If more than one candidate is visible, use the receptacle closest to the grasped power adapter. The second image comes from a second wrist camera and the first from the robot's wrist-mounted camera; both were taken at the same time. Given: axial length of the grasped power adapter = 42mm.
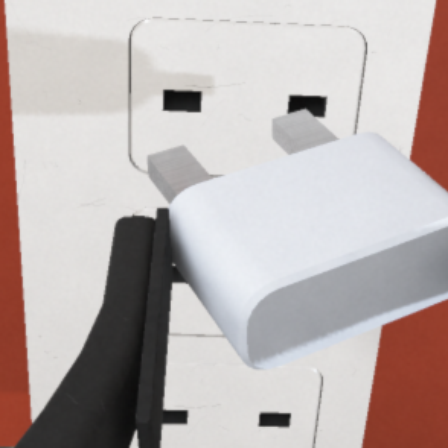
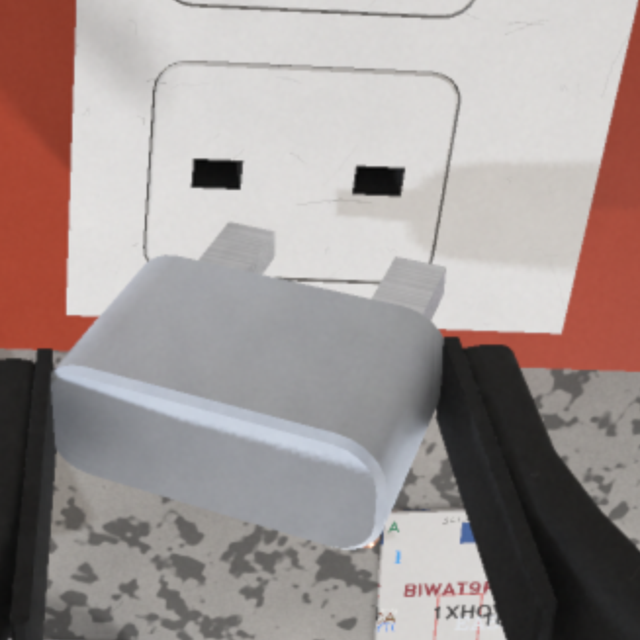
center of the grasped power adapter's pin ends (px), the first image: (227, 140)
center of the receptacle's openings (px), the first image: (244, 103)
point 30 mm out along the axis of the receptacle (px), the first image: (247, 209)
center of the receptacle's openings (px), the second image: (298, 177)
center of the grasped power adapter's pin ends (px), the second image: (334, 255)
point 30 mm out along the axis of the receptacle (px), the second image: (328, 296)
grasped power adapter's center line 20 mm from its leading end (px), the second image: (279, 341)
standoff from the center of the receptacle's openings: 15.7 mm
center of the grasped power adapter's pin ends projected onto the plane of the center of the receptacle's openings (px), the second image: (318, 196)
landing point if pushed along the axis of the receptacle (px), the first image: (227, 89)

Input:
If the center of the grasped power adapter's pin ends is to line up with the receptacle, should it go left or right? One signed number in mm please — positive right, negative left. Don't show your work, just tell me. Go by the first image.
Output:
2.9

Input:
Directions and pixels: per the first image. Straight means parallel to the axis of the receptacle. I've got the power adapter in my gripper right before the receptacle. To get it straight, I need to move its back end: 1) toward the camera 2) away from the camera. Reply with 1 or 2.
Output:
2

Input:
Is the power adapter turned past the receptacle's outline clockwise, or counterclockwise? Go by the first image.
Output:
counterclockwise

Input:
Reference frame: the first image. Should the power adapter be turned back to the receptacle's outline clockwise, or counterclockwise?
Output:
clockwise

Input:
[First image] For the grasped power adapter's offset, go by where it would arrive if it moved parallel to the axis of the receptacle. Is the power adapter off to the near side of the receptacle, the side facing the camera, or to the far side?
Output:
near

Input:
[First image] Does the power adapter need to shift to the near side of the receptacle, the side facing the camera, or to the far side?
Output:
far
